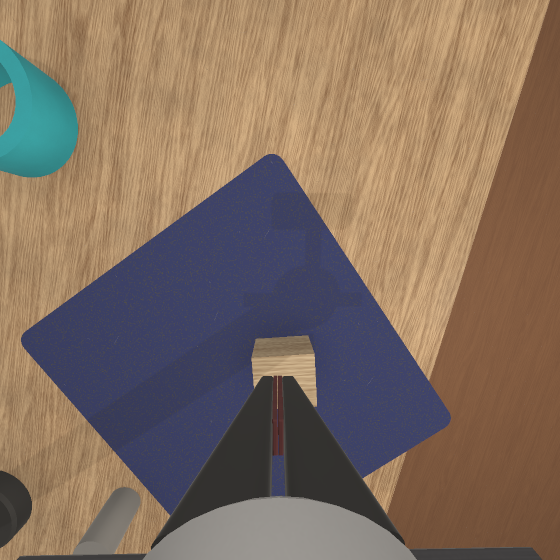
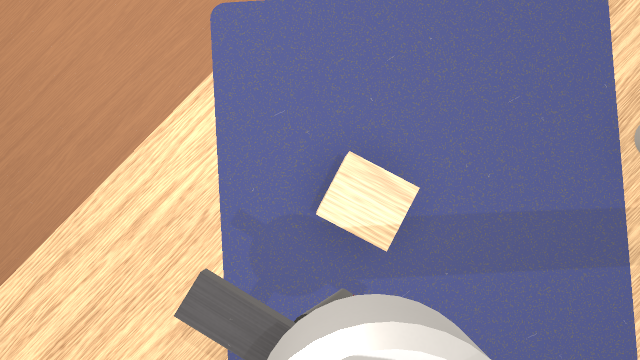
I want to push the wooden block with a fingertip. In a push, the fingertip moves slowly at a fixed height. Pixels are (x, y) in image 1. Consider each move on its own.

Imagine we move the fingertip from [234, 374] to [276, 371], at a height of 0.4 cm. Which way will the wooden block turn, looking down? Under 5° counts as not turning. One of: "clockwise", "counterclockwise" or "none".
counterclockwise

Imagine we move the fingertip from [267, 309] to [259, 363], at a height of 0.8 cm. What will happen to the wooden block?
It slides, and turns counterclockwise by about 30° (seen from above).

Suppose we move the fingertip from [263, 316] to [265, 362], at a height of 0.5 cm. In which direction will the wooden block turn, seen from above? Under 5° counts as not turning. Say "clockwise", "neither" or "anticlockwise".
anticlockwise

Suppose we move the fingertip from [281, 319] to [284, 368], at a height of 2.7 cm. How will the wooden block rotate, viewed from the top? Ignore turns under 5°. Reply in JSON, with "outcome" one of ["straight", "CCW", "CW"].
{"outcome": "straight"}

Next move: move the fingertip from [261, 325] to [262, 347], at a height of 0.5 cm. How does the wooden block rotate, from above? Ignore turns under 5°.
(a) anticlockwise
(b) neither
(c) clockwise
a

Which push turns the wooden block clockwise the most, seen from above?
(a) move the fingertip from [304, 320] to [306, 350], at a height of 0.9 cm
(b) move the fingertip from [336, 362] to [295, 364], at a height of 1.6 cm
(a)
